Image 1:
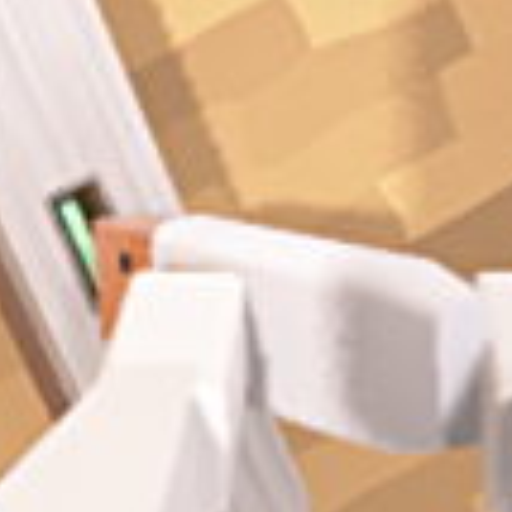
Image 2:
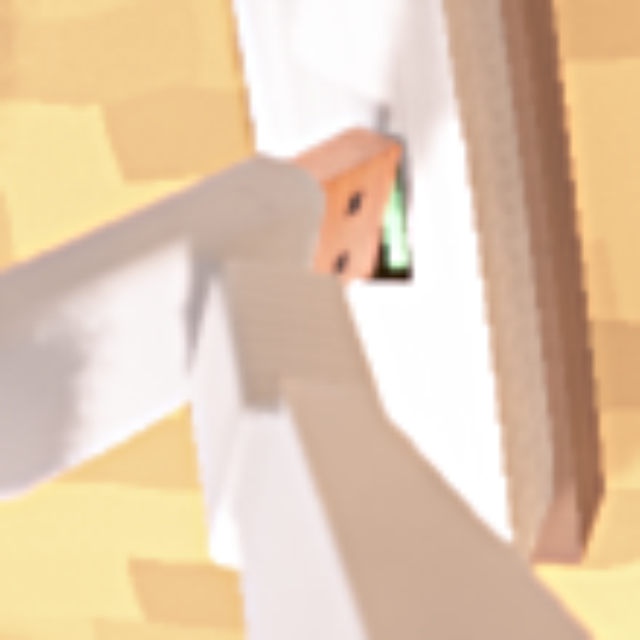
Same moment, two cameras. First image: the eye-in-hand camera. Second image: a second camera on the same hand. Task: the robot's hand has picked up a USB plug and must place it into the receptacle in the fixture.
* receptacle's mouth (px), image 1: [97, 246]
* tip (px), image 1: [115, 277]
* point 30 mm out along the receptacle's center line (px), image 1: [184, 320]
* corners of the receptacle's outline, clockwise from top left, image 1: [50, 200], [94, 179], [143, 290], [100, 311]
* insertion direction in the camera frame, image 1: [-0.37, -0.08, 0.92]
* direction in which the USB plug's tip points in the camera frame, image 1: [-0.64, -0.03, 0.77]
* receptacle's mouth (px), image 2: [378, 214]
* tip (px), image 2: [364, 200]
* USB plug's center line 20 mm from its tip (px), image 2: [211, 281]
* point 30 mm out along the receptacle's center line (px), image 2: [266, 383]
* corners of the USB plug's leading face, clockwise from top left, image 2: [356, 121], [403, 143], [372, 277], [326, 253]
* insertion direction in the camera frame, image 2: [0.39, -0.26, 0.88]
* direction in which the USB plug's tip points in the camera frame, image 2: [0.66, -0.19, 0.73]
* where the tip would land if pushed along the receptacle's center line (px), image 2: [375, 184]
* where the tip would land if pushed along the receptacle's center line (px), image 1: [106, 270]

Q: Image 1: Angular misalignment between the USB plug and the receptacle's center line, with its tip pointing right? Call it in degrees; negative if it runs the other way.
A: -18

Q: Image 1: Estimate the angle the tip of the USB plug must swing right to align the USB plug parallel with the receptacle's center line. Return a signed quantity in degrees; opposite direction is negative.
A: 18

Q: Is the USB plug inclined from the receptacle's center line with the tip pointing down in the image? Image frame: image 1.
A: yes

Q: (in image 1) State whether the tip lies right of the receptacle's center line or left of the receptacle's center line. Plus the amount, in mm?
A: 1 mm right

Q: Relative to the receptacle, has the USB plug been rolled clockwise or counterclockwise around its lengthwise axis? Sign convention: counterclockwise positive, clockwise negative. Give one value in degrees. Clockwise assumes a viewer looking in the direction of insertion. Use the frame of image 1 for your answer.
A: -21

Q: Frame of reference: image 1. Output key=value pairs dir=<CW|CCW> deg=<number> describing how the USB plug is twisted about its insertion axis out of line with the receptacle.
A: dir=CW deg=21

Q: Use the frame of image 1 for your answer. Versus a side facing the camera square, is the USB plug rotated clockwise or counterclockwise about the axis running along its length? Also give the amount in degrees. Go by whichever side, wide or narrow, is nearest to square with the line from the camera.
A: 23° counterclockwise

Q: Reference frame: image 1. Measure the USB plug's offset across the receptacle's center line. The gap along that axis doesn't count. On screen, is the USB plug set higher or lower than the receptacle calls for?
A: lower

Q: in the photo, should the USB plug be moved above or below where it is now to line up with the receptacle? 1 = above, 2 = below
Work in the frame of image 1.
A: 1

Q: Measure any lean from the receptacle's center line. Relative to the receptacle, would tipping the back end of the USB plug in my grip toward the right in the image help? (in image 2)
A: Yes
